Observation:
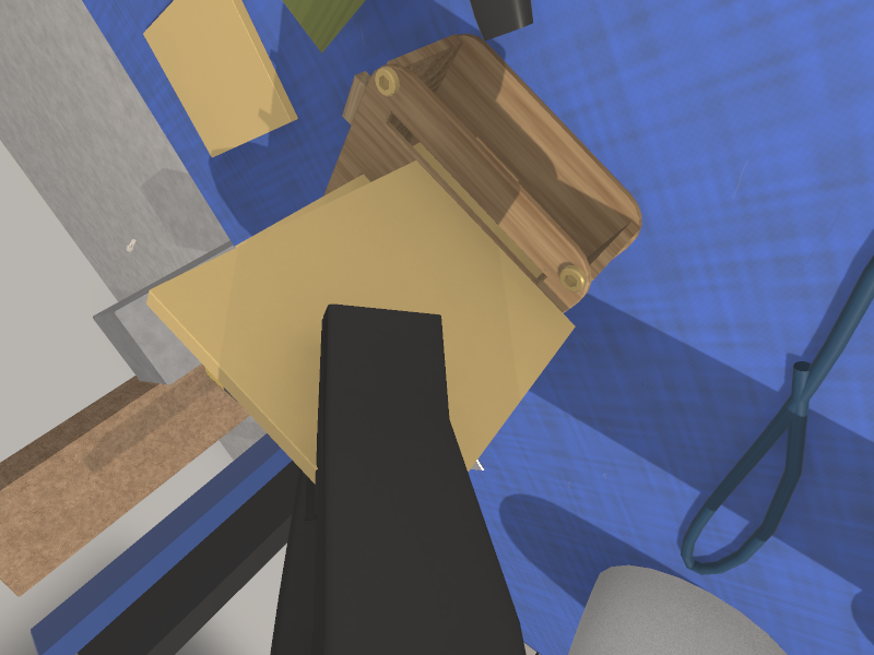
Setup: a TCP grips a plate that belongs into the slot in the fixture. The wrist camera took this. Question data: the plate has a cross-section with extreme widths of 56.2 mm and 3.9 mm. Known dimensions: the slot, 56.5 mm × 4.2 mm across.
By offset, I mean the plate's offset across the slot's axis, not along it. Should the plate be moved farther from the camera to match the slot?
Yes

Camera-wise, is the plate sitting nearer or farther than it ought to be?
nearer

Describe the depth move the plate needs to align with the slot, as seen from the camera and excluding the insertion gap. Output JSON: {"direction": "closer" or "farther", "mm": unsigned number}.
{"direction": "farther", "mm": 2.5}

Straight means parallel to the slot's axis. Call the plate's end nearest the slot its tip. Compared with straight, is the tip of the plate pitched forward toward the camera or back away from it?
The tip is pitched back away from the camera.

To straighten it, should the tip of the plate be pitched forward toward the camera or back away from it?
The tip should be pitched forward toward the camera.

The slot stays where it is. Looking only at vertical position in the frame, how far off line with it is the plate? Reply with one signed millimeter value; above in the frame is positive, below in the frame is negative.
-13.8 mm
